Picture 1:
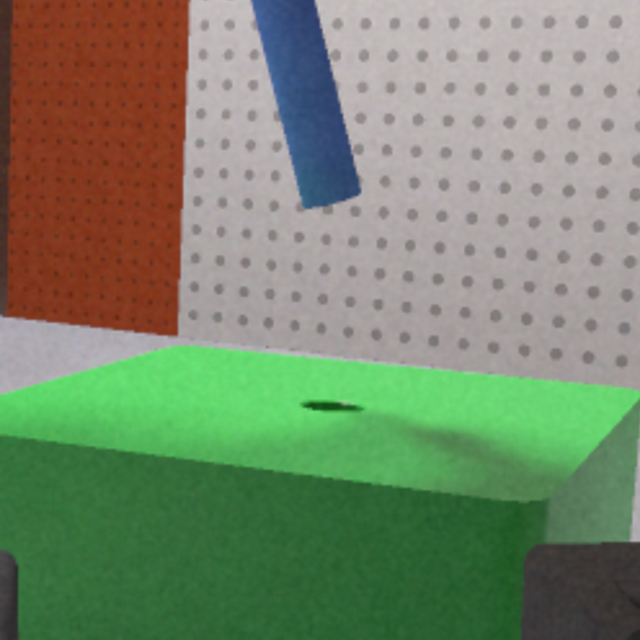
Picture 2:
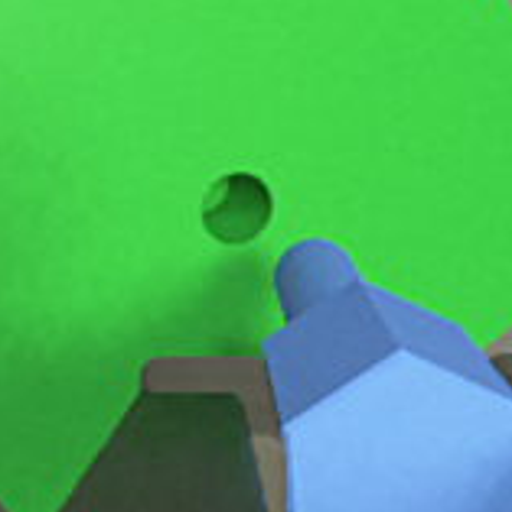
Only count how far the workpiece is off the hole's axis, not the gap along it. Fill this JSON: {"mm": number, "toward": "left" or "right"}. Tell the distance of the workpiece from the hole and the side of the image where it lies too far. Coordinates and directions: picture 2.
{"mm": 2.4, "toward": "left"}
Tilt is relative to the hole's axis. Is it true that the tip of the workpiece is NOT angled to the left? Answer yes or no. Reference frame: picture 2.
yes
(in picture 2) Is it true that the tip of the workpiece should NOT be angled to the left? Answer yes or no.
no
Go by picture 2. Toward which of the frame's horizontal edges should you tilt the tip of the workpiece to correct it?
Toward the top edge
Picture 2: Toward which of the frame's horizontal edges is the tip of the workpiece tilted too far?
Toward the bottom edge
